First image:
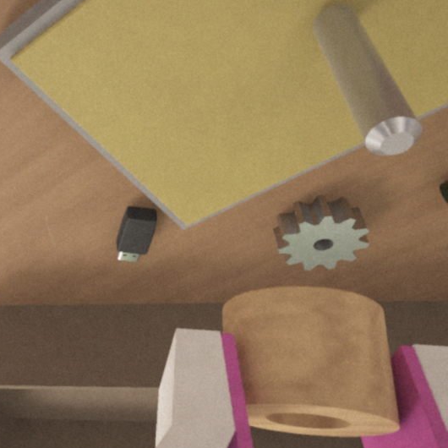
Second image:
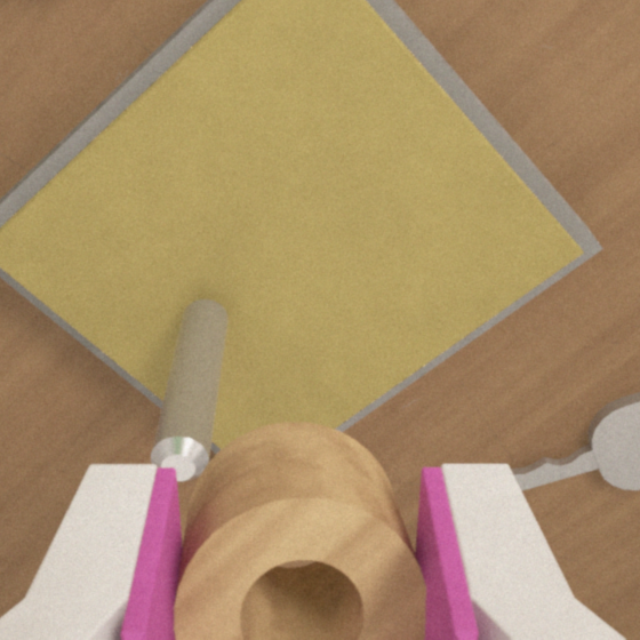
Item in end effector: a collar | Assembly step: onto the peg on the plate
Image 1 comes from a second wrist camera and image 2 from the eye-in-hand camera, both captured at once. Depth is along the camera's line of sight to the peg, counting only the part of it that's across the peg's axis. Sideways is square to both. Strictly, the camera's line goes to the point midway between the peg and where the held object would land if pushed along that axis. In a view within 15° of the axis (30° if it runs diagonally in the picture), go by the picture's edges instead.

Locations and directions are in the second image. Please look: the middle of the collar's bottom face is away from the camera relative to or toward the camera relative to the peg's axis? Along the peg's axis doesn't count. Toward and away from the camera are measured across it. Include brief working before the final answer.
The second image: leading end at [292, 520], peg at [178, 468]
The first image: leading end at [299, 311], peg at [397, 143]
Let g be the gap along the axis, d the offset away from the second image's camera, and s the offset to the right in the second image
s ≈ 16.7 mm
In the second image it looks 4.0 mm out along the axis: 0.69 g + 0.72 d - 0.06 s = 4.0
In the first image it looks 21.0 mm out along the axis: 0.72 g - 0.49 d - 0.48 s = 21.0
Solving: g = 27.3 mm, d = -19.2 mm
=> Toward

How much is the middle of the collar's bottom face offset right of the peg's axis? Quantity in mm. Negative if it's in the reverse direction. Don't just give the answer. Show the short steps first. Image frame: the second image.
Leading end at [292, 520], peg at [178, 468]
Gap along the axis ≈ 27.3 mm
Pushed straight on, it lands at [293, 383]
Its miss has a component of 105.7 px right
Scale that way ≈ 6.32 px/mm
Offset = 105.7 / 6.32 = 16.7 mm
=> 16.7

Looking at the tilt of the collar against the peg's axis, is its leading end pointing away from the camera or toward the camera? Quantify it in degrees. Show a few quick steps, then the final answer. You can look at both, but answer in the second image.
Leading end at [292, 520]
10 mm back along its center line: [297, 567]
If it were straight, that would be at [291, 588]
The difference has a component of 18.5 px toward the camera
At about 6.39 px/mm, that's 18.5 / 6.39 = 2.9 mm
Its back end leans asin(2.9 / 10) = 17° that way, so its leading end points away from the camera
=> Away, 17°

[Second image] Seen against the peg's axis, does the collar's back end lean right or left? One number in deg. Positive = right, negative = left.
2
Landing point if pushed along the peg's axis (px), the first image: [269, 201]

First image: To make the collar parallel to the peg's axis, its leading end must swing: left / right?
Left

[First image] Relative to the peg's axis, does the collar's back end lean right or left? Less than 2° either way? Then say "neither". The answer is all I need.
Left
